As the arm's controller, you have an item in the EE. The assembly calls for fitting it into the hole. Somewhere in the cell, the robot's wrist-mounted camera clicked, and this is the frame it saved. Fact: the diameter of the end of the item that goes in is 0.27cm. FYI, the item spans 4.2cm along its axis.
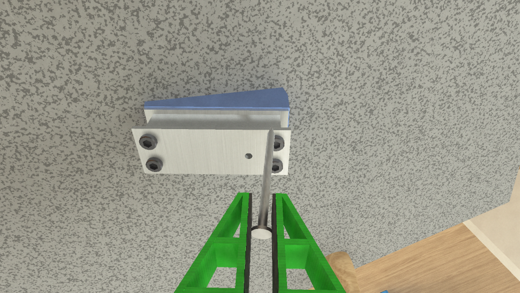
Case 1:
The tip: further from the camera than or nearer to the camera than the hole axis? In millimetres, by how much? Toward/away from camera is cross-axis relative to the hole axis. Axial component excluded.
14.8 mm nearer
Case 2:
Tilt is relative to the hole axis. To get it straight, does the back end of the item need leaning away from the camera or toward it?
Toward the camera
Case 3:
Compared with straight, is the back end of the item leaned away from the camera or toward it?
Away from the camera
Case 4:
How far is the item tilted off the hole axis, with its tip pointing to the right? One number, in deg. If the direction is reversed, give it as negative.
4
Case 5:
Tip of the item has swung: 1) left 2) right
2
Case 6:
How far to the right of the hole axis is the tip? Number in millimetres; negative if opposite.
8.5
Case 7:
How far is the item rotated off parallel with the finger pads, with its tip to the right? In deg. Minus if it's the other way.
4
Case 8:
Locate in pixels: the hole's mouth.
(248, 156)
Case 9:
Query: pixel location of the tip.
(271, 127)
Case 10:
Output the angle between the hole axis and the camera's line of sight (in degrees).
38
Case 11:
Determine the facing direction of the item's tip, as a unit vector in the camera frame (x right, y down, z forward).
[0.09, -0.72, 0.68]
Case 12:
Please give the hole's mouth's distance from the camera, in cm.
12.0 cm
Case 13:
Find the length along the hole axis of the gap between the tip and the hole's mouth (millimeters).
1.3
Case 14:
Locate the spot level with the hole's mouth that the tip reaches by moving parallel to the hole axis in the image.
(271, 125)
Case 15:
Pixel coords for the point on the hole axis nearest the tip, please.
(248, 158)
